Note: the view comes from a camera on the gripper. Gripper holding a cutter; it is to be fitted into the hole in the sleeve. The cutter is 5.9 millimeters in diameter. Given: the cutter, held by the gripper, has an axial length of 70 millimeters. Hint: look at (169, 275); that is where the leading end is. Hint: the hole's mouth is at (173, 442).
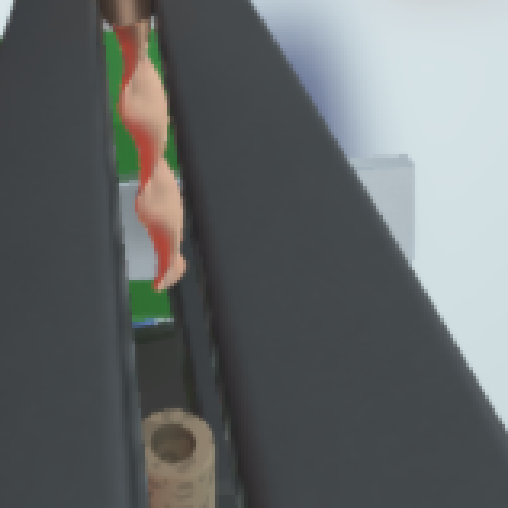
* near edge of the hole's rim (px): (173, 462)
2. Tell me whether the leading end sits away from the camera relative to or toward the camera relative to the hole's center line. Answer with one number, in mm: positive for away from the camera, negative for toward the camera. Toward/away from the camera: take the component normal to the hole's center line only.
0.0
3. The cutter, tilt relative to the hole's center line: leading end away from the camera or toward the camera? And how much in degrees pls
0°
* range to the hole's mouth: 17.0 cm
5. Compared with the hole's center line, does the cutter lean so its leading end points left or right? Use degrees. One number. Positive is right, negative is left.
6
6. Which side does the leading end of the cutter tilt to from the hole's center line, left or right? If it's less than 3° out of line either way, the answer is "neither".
right
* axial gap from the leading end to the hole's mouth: 29.4 mm
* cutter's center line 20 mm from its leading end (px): (148, 146)
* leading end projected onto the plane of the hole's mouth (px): (173, 442)
